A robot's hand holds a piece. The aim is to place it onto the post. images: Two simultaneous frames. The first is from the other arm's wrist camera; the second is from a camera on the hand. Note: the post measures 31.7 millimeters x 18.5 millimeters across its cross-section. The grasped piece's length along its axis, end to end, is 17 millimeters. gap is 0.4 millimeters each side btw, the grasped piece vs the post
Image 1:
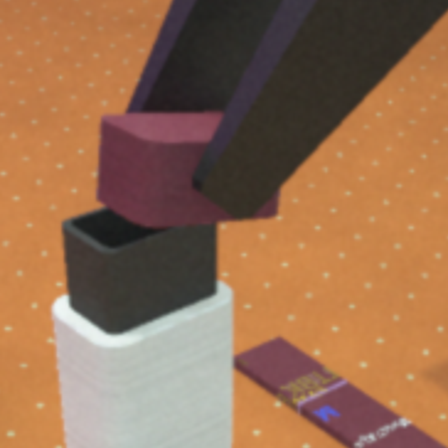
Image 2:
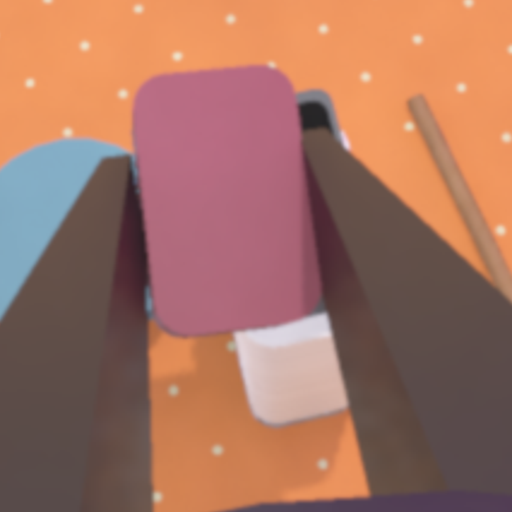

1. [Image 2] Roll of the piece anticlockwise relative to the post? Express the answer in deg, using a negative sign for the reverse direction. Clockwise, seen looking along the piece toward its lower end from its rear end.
-5
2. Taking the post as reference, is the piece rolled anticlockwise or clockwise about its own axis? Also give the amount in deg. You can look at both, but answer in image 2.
clockwise, 5°
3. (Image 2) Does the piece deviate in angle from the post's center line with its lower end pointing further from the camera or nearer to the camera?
further
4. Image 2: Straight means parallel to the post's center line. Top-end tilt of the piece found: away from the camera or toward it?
The top end is tilted 11° toward the camera.
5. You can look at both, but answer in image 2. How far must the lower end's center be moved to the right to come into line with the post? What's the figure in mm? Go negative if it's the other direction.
12
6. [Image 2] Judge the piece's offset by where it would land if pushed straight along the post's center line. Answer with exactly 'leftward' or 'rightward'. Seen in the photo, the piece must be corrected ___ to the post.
rightward
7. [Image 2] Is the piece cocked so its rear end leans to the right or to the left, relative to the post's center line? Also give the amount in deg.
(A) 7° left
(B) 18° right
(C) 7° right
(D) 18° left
C
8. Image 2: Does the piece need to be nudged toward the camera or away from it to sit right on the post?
Away from it
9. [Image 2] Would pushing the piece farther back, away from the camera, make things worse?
No
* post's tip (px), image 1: (140, 217)
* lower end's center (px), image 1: (188, 207)
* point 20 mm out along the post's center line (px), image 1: (136, 130)
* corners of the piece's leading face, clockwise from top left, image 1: (87, 196), (226, 188), (286, 217), (145, 229)
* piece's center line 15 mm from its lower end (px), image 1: (194, 136)
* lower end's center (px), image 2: (216, 212)
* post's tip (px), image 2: (295, 188)
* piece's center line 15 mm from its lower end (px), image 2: (225, 199)
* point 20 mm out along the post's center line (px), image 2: (297, 142)
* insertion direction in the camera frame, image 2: [0.03, 0.34, 0.94]
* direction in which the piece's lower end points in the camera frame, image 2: [-0.10, 0.17, 0.98]
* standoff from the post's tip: 7 mm
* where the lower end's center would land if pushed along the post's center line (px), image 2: (218, 225)
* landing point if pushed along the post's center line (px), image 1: (188, 235)
